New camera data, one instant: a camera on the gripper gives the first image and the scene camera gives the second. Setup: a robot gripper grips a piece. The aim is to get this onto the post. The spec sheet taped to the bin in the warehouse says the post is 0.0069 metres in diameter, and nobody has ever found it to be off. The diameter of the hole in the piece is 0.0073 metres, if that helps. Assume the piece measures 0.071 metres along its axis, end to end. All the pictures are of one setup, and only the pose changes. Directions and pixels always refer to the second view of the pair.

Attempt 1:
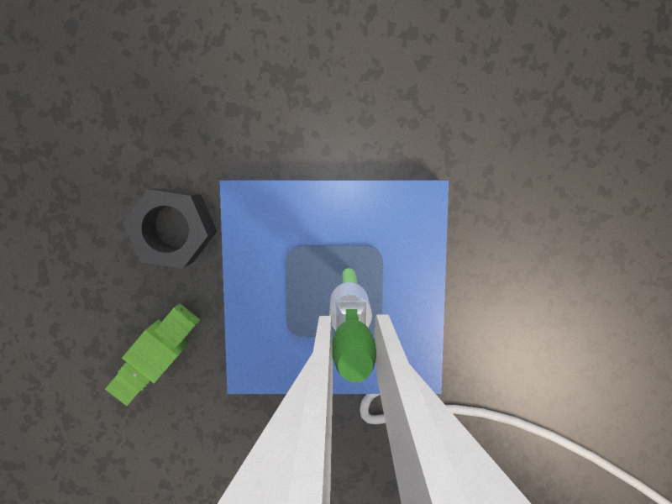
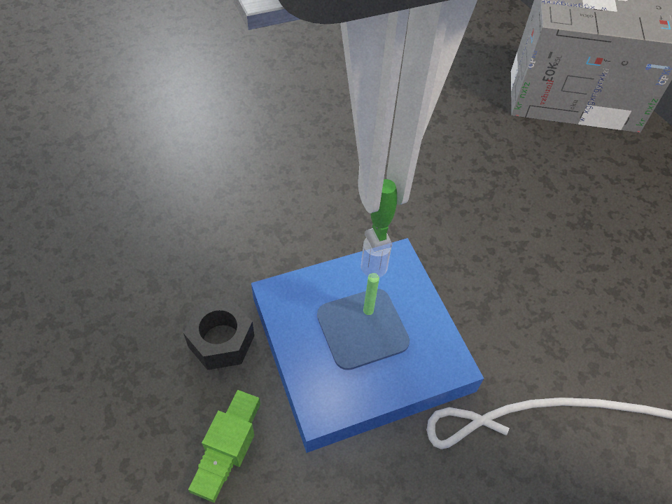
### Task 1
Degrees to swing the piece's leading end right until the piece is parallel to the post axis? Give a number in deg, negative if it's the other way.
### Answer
0
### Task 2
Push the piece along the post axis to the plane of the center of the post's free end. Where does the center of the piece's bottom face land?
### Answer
(372, 278)
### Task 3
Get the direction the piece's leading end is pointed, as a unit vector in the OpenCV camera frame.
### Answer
[-0.04, 0.58, 0.81]

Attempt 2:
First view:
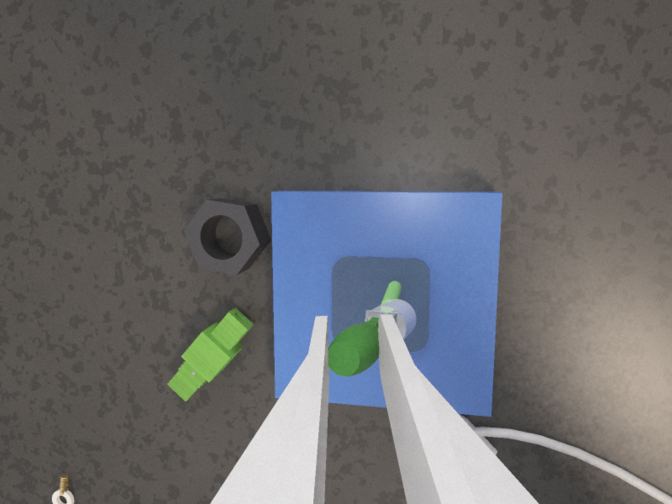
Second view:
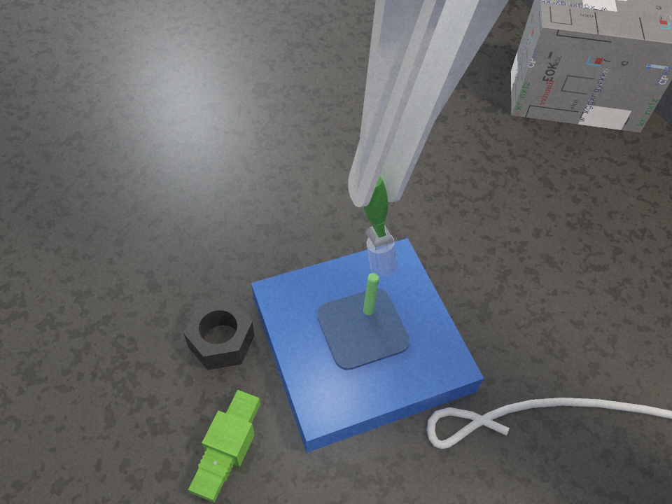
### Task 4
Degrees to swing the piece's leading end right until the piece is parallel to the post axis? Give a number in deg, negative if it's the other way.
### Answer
-10
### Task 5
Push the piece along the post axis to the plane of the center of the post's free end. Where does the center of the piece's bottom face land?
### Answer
(381, 276)
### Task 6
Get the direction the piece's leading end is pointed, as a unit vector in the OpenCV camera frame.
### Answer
[0.14, 0.62, 0.77]

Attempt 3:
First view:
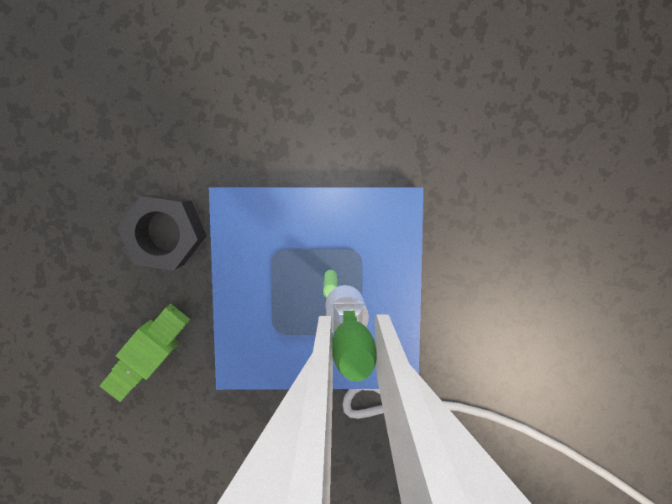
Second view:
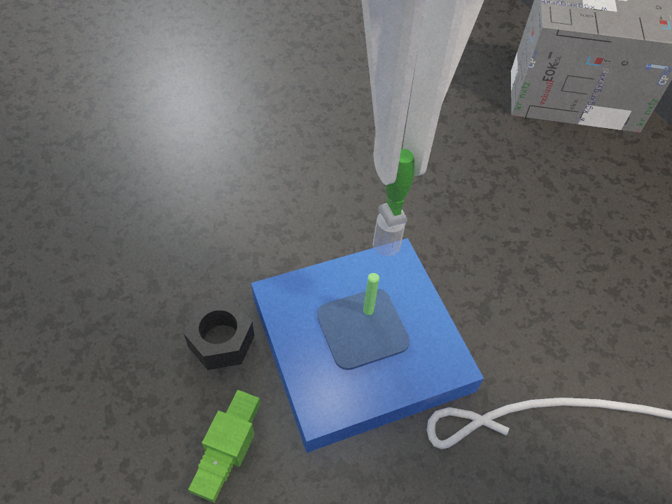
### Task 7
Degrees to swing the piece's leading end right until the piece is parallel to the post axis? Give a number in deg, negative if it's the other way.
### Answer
1
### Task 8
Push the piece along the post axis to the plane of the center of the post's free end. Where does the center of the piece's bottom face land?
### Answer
(381, 272)
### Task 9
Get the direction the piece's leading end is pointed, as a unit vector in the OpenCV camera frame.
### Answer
[-0.05, 0.59, 0.80]

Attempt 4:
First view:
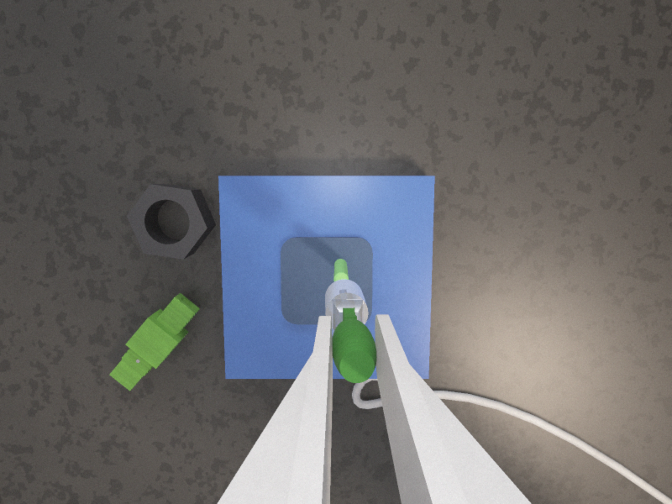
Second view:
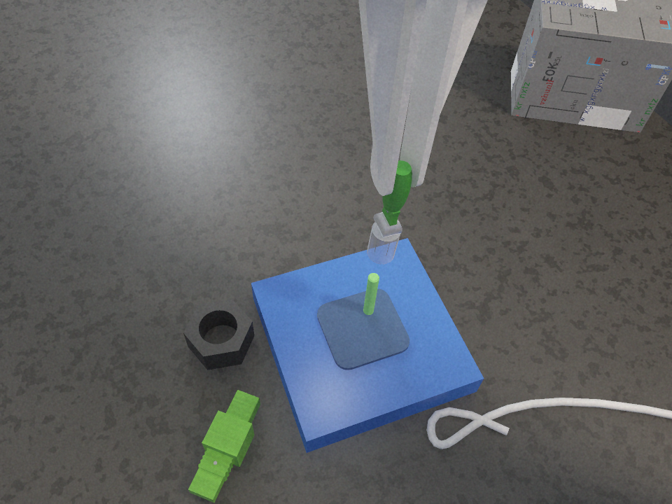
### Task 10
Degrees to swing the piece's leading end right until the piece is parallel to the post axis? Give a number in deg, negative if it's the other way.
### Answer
3
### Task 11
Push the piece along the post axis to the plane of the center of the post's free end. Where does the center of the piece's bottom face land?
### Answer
(376, 278)
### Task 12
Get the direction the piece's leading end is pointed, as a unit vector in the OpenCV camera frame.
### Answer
[-0.08, 0.57, 0.82]
